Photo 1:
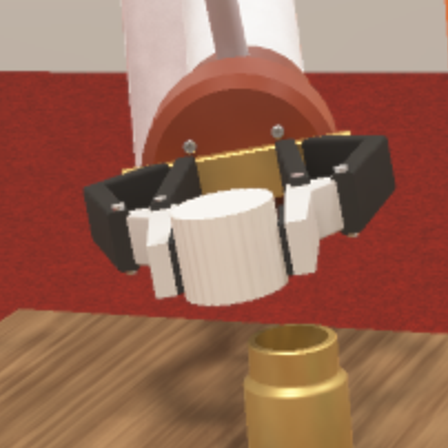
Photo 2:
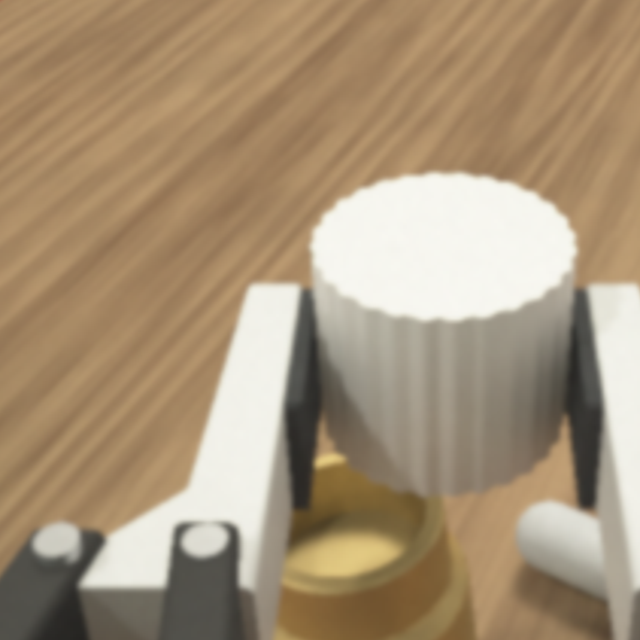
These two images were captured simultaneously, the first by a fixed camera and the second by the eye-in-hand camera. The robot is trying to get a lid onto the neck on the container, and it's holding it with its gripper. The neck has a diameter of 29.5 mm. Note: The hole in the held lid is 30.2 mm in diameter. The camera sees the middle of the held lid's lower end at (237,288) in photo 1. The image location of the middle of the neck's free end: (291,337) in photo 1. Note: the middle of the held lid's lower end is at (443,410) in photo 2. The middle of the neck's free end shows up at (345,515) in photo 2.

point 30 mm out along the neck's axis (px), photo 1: (284,248)
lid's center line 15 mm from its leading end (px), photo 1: (228,243)
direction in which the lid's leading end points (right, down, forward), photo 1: [0.18, 0.98, 0.12]
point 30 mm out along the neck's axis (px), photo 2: (315,353)
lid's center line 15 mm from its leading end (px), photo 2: (443,325)
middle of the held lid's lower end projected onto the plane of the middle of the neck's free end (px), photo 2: (455,506)
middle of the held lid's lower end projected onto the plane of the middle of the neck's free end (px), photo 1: (241,341)
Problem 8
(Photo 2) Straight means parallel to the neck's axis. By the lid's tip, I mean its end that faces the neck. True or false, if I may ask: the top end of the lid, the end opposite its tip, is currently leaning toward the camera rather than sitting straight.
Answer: True
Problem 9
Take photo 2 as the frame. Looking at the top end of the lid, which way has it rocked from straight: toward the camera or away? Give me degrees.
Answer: Toward the camera, 2°
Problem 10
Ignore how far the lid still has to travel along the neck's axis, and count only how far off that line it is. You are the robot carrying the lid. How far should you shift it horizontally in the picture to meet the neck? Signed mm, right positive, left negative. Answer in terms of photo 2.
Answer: -16.2 mm
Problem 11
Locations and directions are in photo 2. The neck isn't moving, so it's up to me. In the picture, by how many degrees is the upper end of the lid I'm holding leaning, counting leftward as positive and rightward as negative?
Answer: -5°
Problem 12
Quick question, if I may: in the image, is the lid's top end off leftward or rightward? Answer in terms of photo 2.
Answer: It is off 5° rightward.
